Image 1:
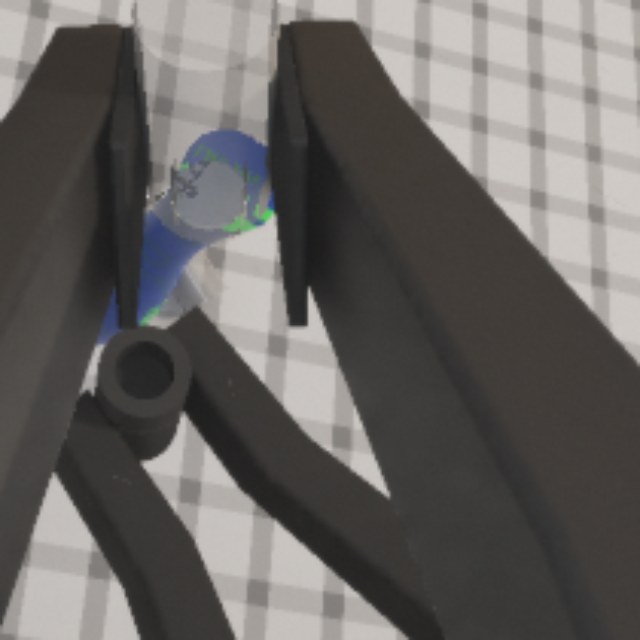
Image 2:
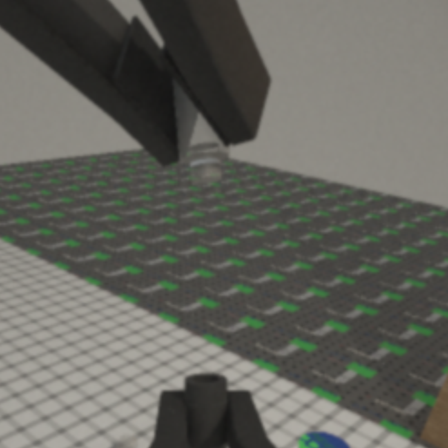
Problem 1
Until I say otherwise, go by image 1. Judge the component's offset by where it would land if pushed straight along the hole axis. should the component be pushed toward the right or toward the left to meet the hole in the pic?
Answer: toward the left
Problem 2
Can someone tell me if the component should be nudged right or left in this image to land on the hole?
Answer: It should be nudged left.
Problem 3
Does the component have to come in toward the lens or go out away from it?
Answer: out
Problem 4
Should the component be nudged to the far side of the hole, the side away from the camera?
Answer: Yes
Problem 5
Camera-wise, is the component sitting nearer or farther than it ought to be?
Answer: nearer
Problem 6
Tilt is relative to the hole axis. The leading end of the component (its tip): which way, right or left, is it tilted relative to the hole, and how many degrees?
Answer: Right, 7°
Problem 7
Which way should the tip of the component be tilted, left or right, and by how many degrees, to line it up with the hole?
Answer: Left, 7 degrees
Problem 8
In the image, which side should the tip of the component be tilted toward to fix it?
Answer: Left
